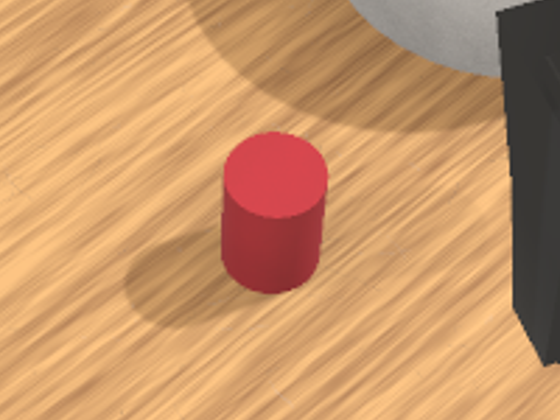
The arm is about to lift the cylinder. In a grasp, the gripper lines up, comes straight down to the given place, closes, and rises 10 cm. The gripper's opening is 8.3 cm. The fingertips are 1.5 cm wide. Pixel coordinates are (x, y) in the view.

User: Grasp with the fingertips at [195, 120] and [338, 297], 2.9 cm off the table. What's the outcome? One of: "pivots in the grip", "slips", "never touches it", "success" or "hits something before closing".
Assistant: success
